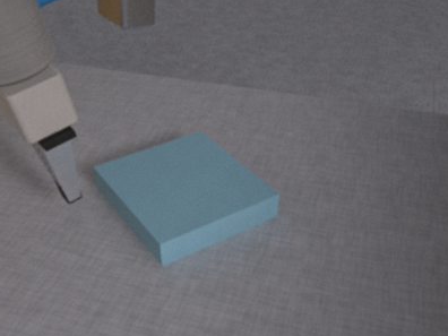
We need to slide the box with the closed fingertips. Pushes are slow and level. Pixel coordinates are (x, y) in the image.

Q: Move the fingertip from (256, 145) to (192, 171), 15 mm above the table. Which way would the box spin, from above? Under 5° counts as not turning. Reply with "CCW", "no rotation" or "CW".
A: CCW
